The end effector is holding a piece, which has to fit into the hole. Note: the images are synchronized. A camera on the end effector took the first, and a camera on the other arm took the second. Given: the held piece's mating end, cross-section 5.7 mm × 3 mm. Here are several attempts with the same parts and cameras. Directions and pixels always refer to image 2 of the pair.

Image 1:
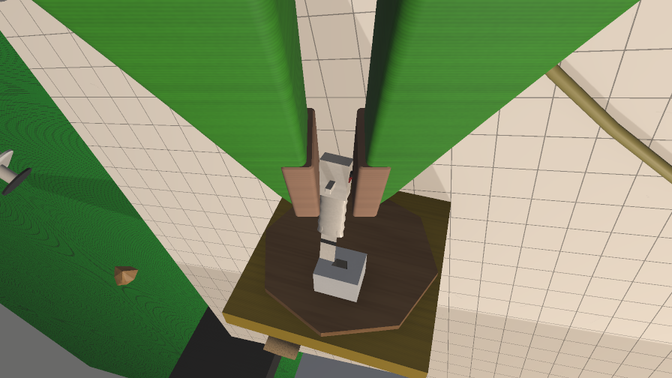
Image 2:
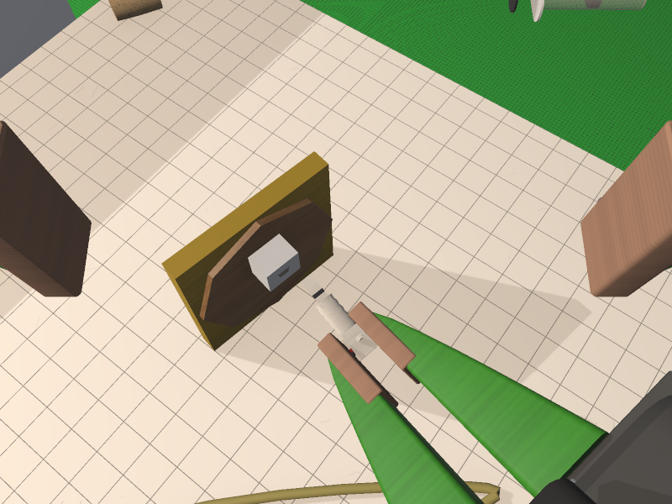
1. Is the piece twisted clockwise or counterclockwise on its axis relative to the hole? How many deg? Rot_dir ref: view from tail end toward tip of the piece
2° clockwise
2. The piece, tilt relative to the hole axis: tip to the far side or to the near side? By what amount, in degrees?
12° to the near side
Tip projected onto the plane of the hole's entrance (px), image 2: (288, 262)
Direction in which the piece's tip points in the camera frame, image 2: [-0.65, -0.74, 0.17]

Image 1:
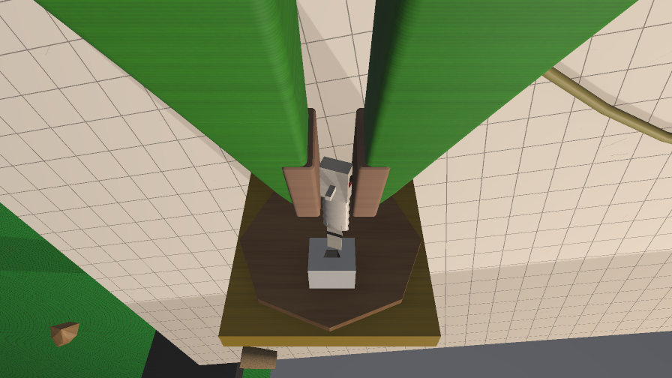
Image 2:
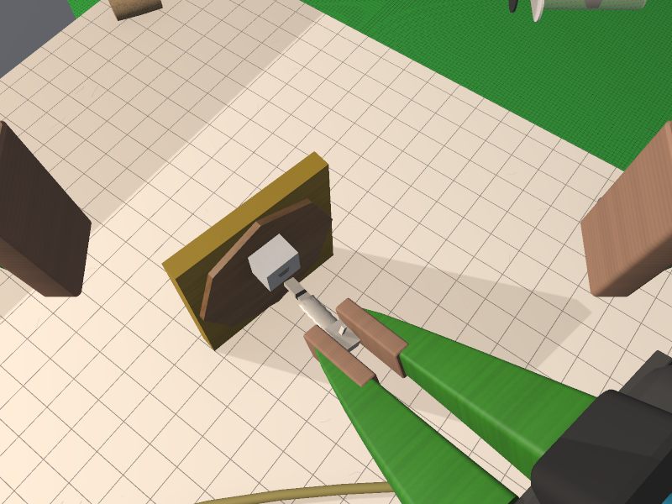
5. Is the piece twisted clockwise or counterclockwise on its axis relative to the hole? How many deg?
20° clockwise
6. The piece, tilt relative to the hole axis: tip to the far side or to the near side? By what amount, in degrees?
0°
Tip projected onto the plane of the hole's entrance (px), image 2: (281, 275)
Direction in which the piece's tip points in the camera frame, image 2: [-0.67, -0.65, 0.36]
